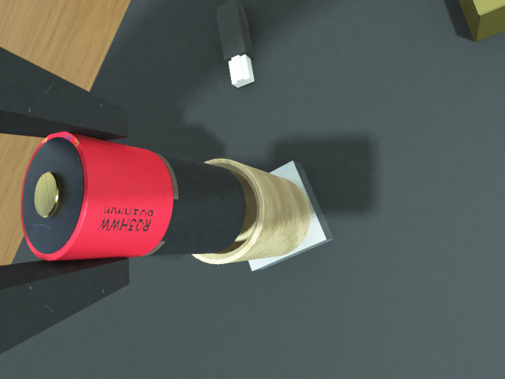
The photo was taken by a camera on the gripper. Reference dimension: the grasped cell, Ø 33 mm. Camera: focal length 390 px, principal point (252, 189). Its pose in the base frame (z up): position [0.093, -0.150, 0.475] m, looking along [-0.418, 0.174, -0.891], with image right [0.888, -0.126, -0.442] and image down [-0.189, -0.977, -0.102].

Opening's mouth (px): (215, 210)
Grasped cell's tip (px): (211, 209)
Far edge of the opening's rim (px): (181, 206)
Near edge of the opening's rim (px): (254, 214)
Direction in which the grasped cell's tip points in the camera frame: [0.58, 0.10, 0.81]
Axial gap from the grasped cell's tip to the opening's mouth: 6.1 mm
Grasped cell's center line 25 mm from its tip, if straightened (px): (170, 204)
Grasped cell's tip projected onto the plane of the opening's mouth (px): (220, 210)
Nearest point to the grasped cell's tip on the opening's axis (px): (207, 209)

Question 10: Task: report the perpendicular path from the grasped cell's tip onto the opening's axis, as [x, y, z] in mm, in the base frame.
[-1.9, 0.2, 0.0]

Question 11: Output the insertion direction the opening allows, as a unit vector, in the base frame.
[0.00, 0.00, -1.00]

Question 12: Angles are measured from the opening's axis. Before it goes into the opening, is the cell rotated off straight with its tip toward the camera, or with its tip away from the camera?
It's rotated with its tip toward the camera.

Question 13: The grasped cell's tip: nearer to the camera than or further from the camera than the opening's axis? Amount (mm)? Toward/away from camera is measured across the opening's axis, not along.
1.9 mm nearer

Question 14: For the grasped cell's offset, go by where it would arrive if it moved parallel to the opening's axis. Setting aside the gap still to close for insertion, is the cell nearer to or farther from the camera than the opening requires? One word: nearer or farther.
nearer

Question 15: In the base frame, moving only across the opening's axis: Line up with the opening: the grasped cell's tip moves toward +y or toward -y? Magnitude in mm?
0.2 mm +y

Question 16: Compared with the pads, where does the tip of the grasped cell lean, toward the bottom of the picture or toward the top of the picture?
Down

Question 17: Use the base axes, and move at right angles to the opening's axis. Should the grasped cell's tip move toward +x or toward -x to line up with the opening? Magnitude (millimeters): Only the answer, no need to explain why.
1.9 mm -x
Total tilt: 10°
